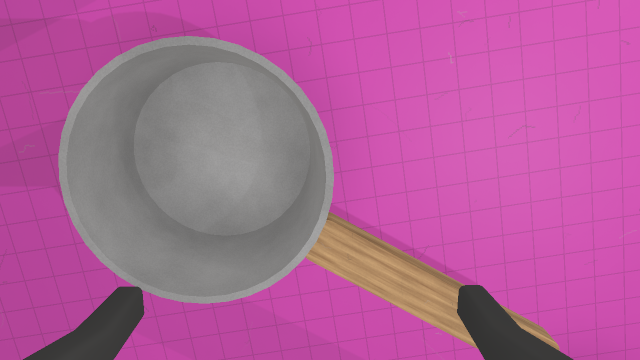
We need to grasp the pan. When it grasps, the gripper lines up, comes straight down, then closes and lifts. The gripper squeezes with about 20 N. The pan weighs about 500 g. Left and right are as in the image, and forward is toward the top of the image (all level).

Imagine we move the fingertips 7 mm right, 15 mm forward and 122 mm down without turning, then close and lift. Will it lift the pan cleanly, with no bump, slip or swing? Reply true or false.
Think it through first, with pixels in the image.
Open fingertips: (229, 168) and (408, 169)
Their height above the table: 24 mm
Way in: clear.
The fingers overlap it by 44 mm from their tips.
Width at the pads: 5 mm
Once gripped, the pads press on it about 5° from head-on.
Weight: about 500 g
Center of mass: (230, 169), 48 mm horizontally from the middle of where it's gripped
The pads can hold that.
Answer: true

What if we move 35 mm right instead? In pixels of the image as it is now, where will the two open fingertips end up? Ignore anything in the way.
(259, 301) and (571, 300)

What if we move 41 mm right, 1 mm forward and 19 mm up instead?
(277, 330) and (632, 328)

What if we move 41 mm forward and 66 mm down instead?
(187, 134) and (419, 134)

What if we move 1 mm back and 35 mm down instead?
(174, 259) and (430, 259)

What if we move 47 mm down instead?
(182, 246) and (424, 245)

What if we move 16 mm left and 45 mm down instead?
(139, 247) and (383, 247)

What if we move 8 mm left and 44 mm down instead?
(158, 249) and (404, 248)
